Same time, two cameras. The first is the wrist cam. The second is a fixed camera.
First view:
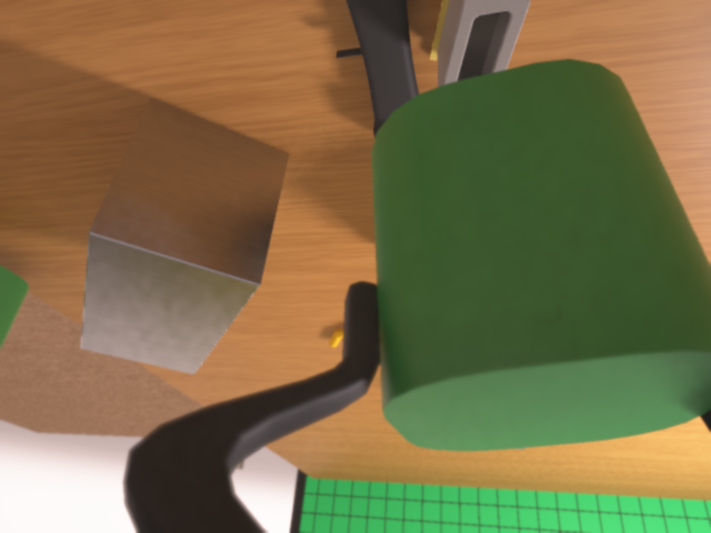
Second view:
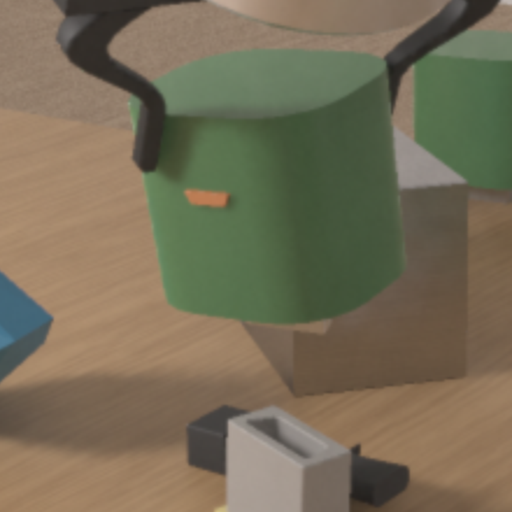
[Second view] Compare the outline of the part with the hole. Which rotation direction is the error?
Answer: Counterclockwise
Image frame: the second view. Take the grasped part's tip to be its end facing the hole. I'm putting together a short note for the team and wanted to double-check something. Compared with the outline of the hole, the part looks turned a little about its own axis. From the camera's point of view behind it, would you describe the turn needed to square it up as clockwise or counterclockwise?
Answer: Clockwise
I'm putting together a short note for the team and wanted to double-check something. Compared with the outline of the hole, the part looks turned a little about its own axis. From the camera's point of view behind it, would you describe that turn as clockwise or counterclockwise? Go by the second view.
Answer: Counterclockwise
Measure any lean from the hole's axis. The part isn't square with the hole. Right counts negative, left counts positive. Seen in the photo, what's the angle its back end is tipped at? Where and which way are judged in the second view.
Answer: 9°
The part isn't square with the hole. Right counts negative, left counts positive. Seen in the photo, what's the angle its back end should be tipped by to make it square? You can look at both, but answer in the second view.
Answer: -9°
